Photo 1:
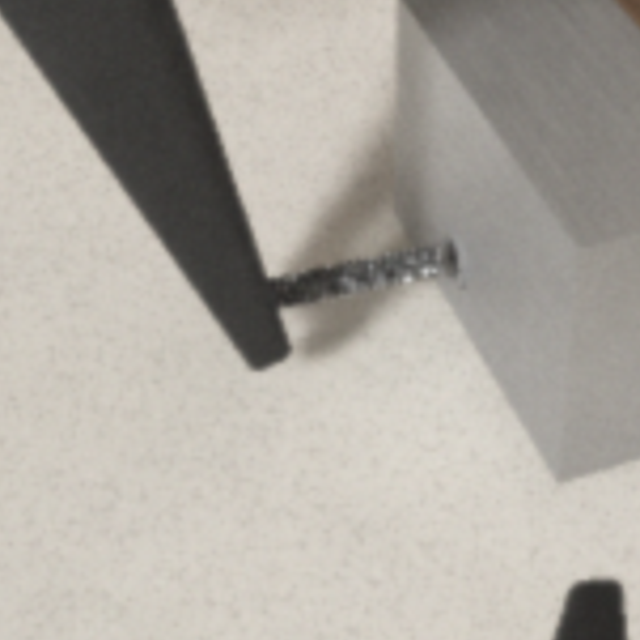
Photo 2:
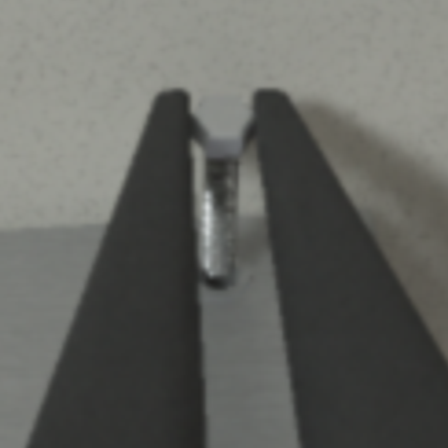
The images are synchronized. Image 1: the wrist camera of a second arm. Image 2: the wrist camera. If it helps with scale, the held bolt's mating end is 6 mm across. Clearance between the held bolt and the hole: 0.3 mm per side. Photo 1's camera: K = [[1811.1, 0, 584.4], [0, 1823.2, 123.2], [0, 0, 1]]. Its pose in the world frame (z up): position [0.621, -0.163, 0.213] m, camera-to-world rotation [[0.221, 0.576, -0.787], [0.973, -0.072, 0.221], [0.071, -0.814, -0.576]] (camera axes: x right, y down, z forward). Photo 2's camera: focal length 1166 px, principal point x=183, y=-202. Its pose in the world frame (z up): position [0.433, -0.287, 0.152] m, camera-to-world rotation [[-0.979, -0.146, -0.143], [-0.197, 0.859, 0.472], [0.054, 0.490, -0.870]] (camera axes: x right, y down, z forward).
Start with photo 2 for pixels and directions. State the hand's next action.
It's lined up and straight, so push it straight in.
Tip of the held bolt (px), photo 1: x=436, y=260
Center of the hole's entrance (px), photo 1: x=449, y=257
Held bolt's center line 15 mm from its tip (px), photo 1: x=352, y=277
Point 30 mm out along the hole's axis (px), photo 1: x=280, y=298
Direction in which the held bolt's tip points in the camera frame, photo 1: [0.91, -0.17, 0.38]
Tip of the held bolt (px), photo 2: x=218, y=261
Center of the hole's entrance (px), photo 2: x=218, y=270
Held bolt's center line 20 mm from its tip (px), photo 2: x=221, y=182
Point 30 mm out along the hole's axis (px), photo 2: x=217, y=147
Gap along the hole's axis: 0.0024 m
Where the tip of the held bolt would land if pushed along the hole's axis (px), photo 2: x=218, y=270
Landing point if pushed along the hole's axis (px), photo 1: x=449, y=256
